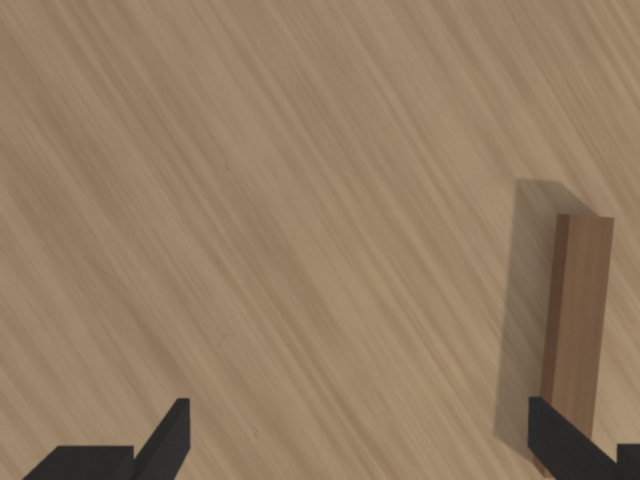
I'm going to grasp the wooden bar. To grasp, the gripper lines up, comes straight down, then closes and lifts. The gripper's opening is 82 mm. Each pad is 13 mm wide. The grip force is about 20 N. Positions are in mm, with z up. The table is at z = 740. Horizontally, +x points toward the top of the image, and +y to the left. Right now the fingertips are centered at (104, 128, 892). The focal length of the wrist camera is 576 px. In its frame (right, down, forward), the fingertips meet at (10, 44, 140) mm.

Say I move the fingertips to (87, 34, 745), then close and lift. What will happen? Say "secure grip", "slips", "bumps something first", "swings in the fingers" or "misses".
secure grip
